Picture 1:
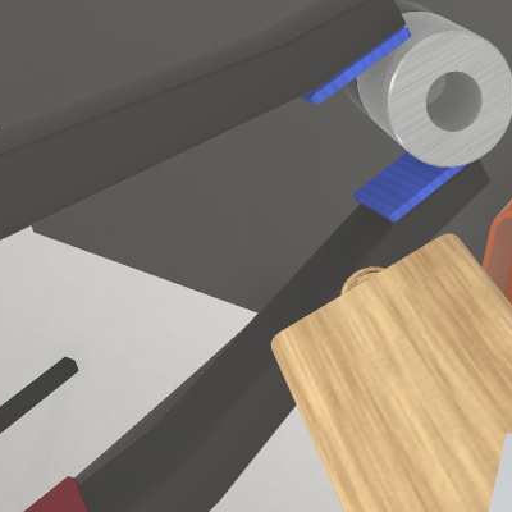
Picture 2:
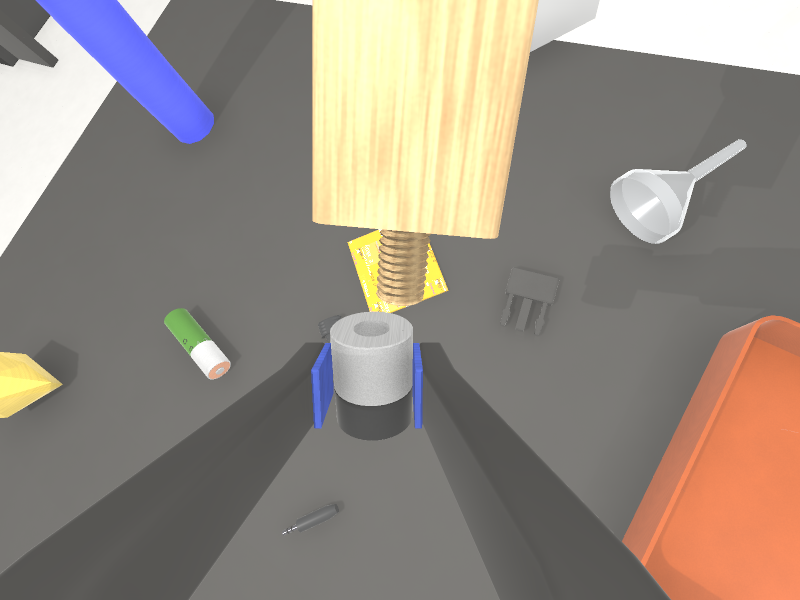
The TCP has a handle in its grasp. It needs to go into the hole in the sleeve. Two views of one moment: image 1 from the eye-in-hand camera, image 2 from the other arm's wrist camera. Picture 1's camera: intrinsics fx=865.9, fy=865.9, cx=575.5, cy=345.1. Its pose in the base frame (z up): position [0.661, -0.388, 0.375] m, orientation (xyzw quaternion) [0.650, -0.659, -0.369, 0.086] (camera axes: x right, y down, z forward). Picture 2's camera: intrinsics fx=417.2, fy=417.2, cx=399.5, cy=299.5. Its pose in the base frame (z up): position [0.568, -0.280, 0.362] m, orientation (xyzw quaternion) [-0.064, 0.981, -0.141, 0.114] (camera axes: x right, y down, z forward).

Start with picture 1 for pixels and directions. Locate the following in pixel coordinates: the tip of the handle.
(369, 291)
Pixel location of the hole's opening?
(454, 102)
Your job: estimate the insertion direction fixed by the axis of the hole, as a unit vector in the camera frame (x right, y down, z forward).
[-0.48, -0.47, 0.74]
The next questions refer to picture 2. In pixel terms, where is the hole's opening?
(371, 328)
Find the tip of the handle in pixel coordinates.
(399, 296)
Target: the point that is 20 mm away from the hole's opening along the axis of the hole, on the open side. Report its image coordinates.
(369, 264)
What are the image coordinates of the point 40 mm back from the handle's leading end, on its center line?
(418, 76)
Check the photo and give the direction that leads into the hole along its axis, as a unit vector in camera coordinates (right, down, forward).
[0.01, 0.92, 0.39]
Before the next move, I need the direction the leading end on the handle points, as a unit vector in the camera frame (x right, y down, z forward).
[-0.08, 0.90, 0.43]
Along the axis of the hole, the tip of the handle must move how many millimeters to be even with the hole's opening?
23 mm
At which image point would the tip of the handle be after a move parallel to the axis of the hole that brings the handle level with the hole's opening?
(400, 391)
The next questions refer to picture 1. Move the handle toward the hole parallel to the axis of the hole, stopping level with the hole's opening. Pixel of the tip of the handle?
(330, 237)
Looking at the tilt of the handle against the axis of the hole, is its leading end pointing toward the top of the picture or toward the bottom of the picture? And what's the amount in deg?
Up, 6°
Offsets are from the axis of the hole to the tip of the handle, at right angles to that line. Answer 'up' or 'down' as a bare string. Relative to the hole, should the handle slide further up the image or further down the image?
up
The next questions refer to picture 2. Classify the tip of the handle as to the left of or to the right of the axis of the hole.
Right
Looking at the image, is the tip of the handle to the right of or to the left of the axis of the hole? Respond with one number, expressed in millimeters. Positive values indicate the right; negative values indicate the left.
+7
